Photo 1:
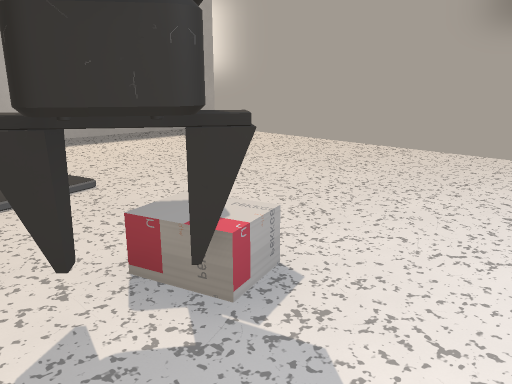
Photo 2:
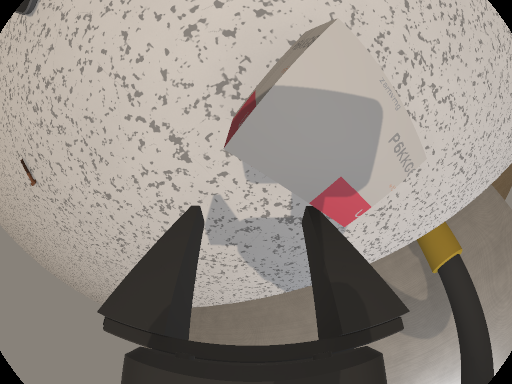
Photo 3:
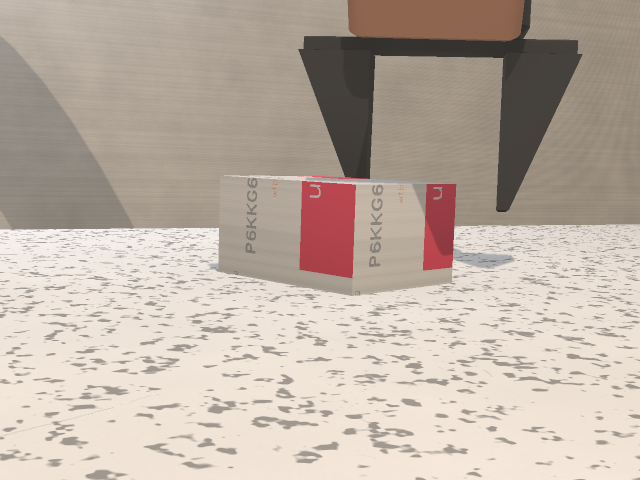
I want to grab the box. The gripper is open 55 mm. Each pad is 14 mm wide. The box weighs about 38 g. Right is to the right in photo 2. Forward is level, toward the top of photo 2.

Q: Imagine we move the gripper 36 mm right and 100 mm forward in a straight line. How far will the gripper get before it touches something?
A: About 3 mm
